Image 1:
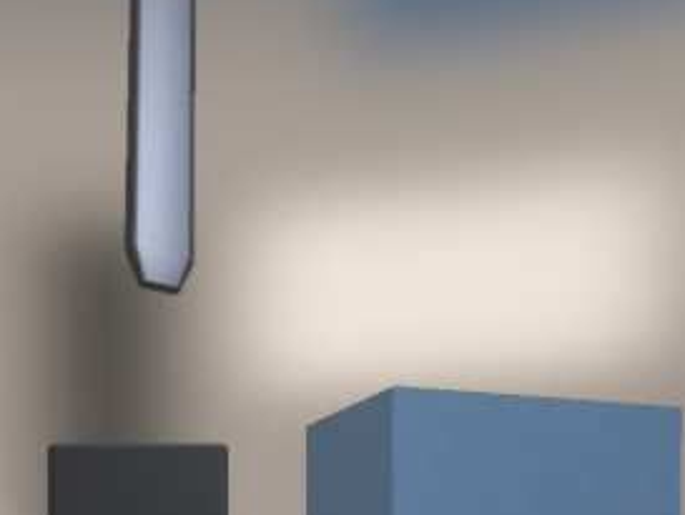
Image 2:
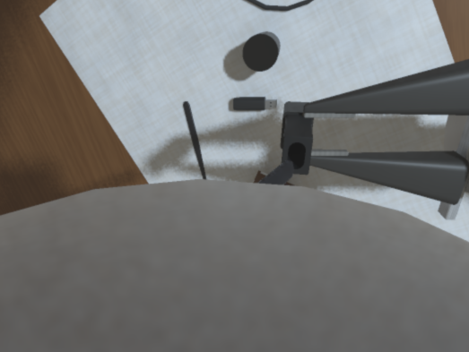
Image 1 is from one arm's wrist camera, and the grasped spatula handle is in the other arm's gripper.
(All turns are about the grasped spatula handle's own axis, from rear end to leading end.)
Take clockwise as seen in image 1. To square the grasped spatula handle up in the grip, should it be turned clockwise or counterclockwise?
counterclockwise

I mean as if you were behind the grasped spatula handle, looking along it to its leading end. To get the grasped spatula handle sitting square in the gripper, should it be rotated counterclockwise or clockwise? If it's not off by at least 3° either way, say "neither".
clockwise
